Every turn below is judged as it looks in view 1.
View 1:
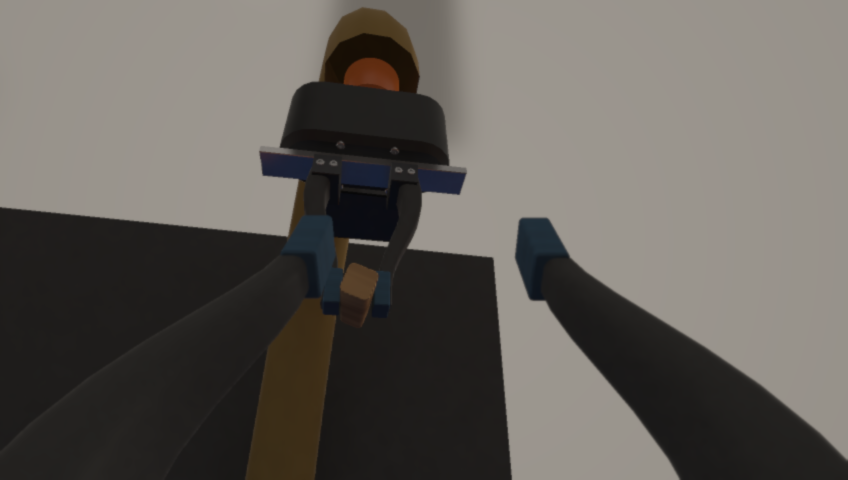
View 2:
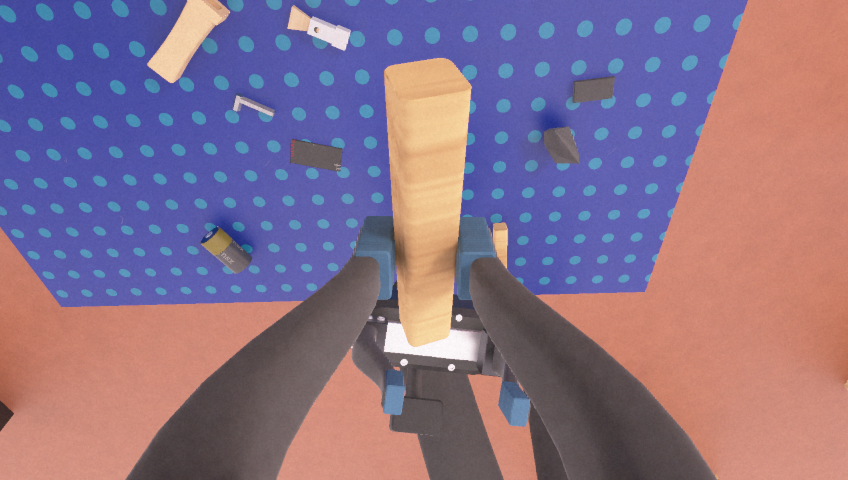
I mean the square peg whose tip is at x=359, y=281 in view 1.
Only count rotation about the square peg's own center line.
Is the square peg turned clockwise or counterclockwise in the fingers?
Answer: Clockwise
